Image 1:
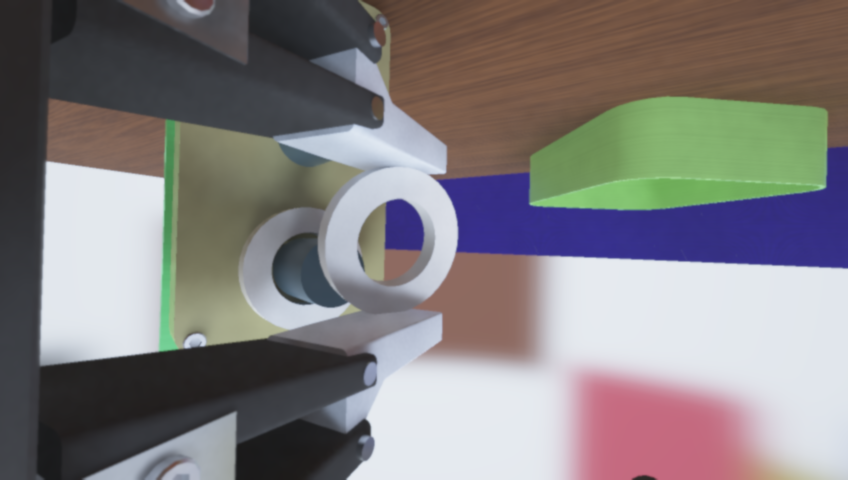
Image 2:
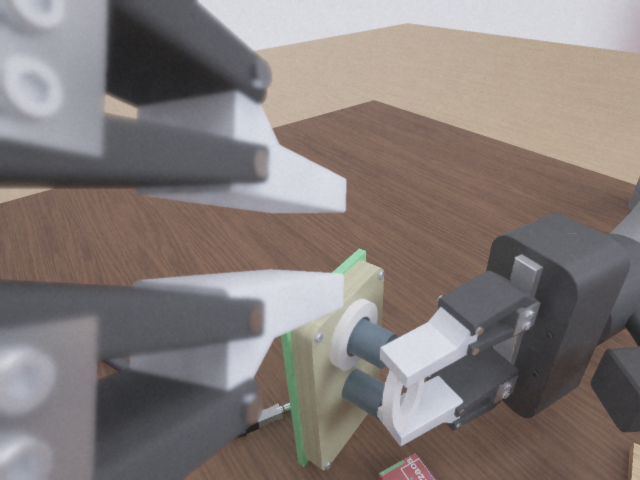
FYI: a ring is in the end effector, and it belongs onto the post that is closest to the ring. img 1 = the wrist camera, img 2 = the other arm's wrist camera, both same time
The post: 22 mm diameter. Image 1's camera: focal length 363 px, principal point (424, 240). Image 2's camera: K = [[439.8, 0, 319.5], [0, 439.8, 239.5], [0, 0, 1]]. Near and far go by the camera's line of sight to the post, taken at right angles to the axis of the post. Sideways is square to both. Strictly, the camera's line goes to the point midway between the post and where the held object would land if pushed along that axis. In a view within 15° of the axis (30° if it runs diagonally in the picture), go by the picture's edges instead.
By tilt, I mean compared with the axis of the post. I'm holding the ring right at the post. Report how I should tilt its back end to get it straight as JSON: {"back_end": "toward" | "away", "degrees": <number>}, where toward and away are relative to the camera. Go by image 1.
{"back_end": "away", "degrees": 4}

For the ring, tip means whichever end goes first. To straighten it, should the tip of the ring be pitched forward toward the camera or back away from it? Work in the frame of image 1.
The tip should be pitched forward toward the camera.

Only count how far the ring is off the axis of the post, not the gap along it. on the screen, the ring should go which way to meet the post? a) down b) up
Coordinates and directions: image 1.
a

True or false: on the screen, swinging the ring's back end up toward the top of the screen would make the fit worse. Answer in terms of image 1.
False

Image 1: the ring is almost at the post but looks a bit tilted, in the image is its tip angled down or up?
its tip is angled up.

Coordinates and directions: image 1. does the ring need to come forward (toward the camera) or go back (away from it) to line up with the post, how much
forward, 9.9 mm
